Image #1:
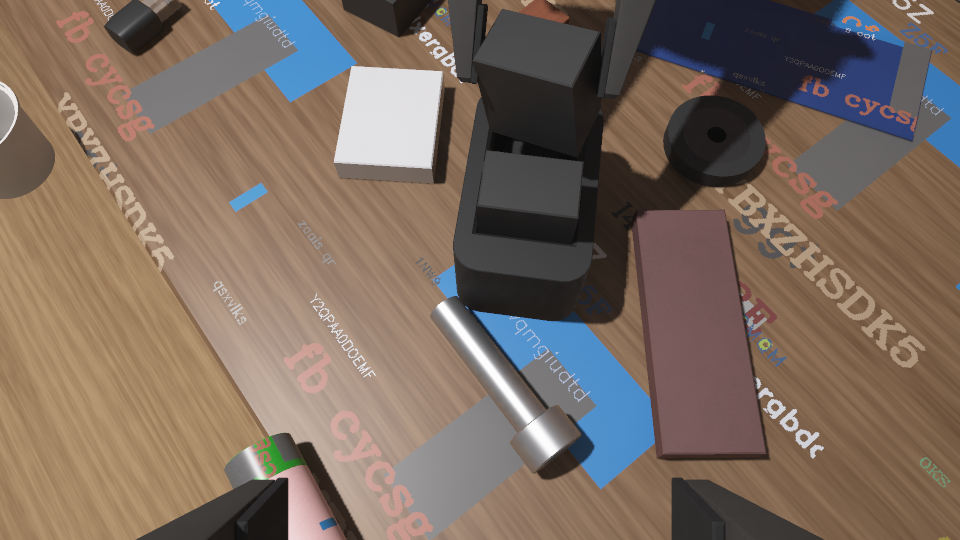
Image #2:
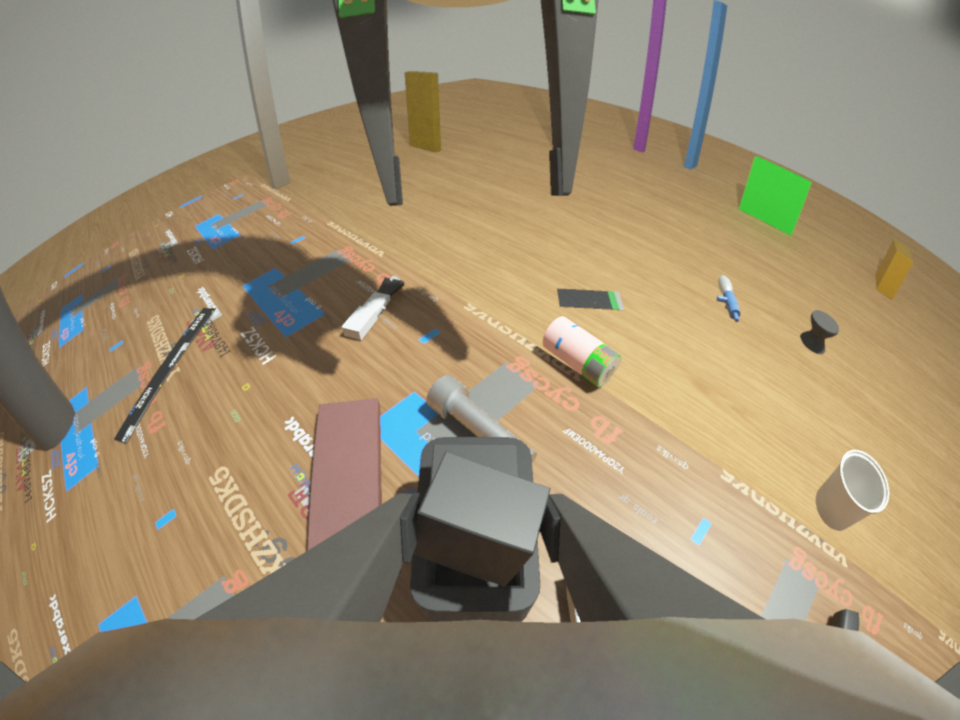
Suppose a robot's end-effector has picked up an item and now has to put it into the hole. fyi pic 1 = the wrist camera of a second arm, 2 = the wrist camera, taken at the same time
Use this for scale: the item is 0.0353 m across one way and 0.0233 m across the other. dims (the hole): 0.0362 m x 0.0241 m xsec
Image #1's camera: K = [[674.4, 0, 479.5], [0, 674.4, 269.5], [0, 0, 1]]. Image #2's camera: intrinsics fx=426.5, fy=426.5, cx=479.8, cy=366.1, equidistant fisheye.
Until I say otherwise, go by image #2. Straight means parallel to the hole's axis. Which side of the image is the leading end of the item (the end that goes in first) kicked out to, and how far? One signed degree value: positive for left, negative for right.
9.4°
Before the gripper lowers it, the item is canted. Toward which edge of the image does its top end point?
Right
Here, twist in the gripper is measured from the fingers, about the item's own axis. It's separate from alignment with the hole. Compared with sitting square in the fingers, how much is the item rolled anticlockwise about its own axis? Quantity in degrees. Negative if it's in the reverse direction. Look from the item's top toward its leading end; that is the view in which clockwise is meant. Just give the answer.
-17.6
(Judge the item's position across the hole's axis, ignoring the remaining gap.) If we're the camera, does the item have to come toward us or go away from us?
toward us
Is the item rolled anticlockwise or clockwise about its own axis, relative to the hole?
clockwise
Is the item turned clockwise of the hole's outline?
Yes.
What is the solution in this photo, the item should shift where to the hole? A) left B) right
B
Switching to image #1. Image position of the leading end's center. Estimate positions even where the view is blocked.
[545, 120]
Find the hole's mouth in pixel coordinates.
[536, 138]
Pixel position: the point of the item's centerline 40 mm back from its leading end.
[535, 45]
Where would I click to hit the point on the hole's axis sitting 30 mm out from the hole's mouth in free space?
[543, 90]
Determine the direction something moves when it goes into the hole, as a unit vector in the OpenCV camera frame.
[0.00, 0.39, 0.92]
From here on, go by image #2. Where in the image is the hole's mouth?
[475, 557]
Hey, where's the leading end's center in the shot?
[468, 544]
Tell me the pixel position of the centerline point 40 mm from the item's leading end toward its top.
[487, 500]
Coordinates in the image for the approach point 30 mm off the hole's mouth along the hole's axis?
[474, 531]
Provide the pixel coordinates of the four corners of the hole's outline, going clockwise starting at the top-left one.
[431, 529], [518, 530], [520, 584], [428, 584]
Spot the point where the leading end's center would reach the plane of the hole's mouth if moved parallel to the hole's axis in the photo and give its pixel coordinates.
[469, 555]
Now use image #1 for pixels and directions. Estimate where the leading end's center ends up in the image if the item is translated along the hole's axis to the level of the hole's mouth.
[542, 140]
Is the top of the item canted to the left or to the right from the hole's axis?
left
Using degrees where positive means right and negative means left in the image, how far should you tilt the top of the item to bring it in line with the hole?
9.4°
